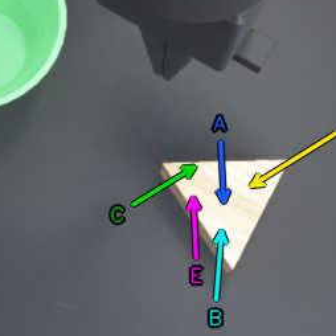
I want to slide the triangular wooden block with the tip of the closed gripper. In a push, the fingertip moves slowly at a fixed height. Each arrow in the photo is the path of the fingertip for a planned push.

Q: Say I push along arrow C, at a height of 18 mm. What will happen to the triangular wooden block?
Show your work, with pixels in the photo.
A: The push goes from [133, 204] to [194, 167].
In the photo, it goes mostly right.
The center of mass is at [224, 201].
The push's line passes above the center of mass.
Pushing right, above the center of mass, turns it clockwise.
Answer: It slides, and turns clockwise by about 30° (seen from above).
